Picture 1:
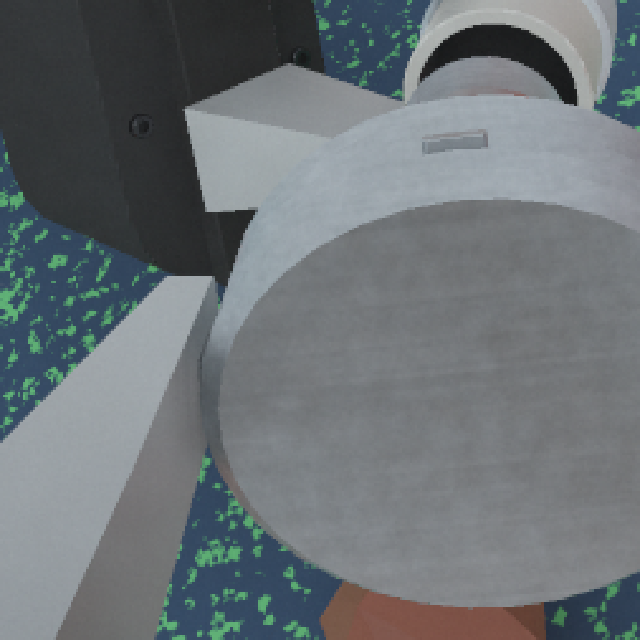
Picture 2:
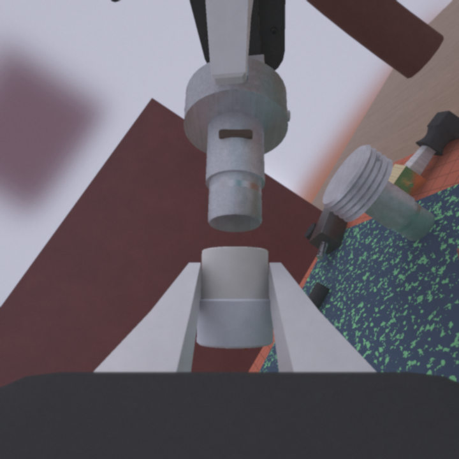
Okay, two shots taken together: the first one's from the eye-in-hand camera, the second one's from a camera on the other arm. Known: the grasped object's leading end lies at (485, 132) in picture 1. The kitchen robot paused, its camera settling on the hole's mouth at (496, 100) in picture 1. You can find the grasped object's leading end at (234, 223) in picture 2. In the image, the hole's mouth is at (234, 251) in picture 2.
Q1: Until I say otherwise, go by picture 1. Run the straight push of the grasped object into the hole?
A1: No. Swing the grasped object's back end 8° left and 3° to the far side, pivoting on its tip. Then push it straight in.

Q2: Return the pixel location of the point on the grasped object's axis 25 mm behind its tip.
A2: (485, 209)

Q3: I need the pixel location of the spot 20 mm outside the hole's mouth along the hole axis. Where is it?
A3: (477, 154)

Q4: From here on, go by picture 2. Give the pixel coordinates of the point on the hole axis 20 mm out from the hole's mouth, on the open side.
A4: (234, 208)

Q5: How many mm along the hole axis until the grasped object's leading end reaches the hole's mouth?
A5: 12.6 mm

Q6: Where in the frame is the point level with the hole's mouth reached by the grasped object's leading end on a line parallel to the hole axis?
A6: (234, 251)

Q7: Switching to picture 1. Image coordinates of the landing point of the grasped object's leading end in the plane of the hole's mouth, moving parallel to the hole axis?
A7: (496, 100)

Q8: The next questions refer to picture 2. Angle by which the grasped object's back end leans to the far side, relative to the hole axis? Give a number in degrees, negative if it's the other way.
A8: +8
